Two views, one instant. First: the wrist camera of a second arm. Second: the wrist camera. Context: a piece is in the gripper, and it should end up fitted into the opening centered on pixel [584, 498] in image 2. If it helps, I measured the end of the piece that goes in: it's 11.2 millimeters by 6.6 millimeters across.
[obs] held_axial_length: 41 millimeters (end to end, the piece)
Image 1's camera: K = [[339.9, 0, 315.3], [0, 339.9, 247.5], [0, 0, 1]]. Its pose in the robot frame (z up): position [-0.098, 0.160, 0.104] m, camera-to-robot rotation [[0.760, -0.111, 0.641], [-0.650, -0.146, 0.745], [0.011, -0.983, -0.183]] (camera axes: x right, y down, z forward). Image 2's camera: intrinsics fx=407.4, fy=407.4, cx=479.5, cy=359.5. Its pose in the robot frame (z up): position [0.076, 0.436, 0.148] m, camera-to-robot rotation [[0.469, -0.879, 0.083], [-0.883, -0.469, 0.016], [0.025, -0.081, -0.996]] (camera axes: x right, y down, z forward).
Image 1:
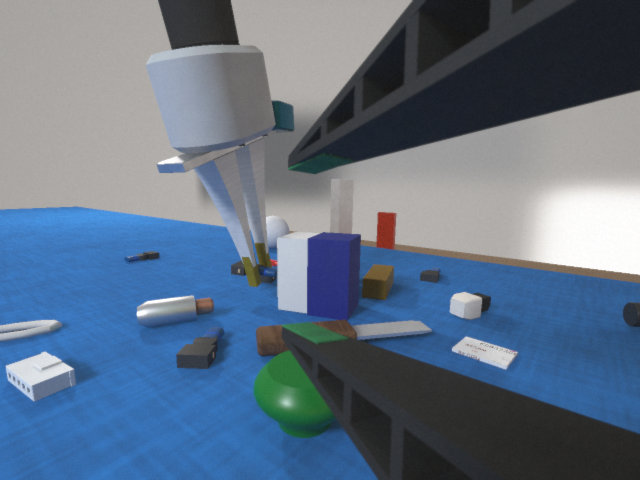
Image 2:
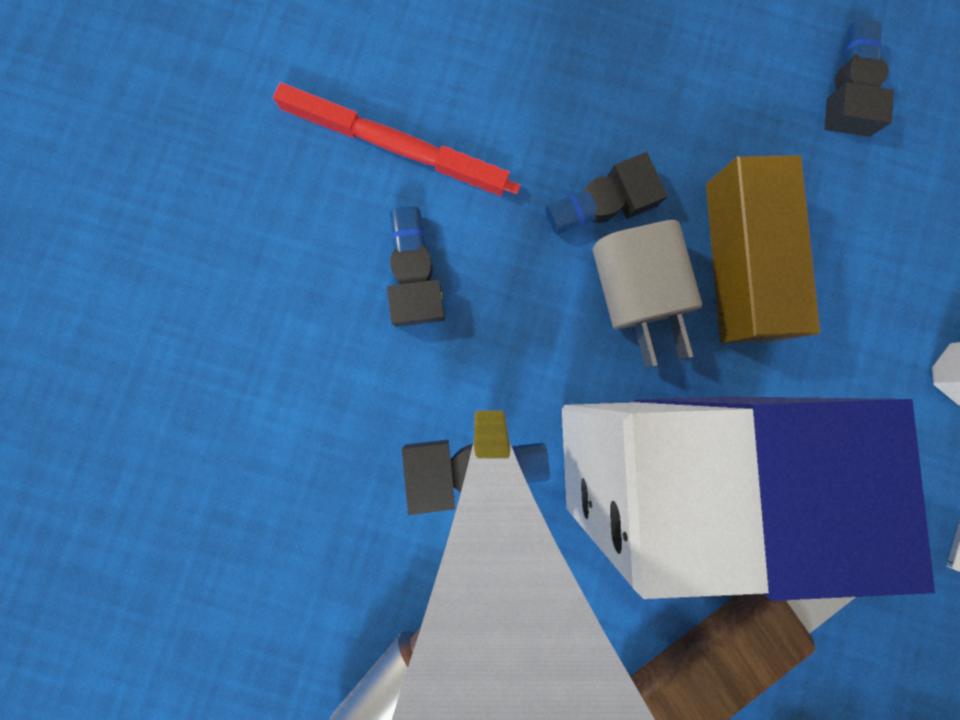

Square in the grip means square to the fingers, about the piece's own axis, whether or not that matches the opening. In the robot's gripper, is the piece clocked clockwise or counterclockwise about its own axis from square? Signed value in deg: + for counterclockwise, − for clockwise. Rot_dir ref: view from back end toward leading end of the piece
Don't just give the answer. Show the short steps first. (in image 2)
Across its leading end, its midline runs from (544, 443) to (548, 479)
Square in the fingers, that would run from (545, 445) to (546, 477)
So it's rolled about 17° counterclockwise
Answer: 17
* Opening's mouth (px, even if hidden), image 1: (282, 276)
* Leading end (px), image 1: (276, 272)
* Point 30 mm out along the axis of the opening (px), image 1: (251, 272)
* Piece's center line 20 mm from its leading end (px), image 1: (256, 270)
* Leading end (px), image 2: (546, 461)
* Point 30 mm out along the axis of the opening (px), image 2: (481, 502)
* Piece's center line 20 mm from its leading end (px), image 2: (478, 469)
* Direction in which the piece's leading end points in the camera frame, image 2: [0.99, -0.10, 0.09]
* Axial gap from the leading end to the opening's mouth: 10.6 mm
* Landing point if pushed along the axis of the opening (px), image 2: (582, 459)
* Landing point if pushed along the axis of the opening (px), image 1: (287, 274)
